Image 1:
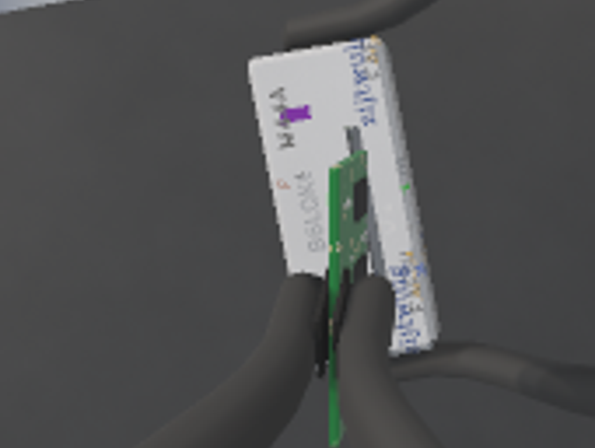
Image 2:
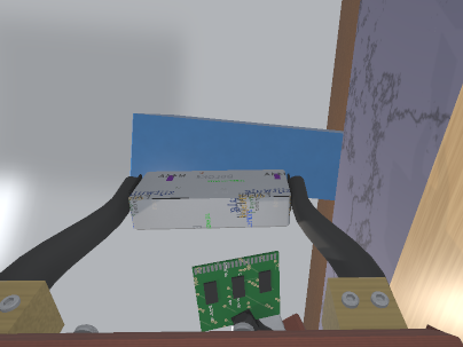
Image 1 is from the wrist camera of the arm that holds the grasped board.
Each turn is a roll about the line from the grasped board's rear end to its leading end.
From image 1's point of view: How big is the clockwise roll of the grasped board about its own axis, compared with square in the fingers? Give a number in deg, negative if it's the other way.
0.0
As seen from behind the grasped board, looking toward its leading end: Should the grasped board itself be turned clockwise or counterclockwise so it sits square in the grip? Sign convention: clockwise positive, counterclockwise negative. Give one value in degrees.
0.0
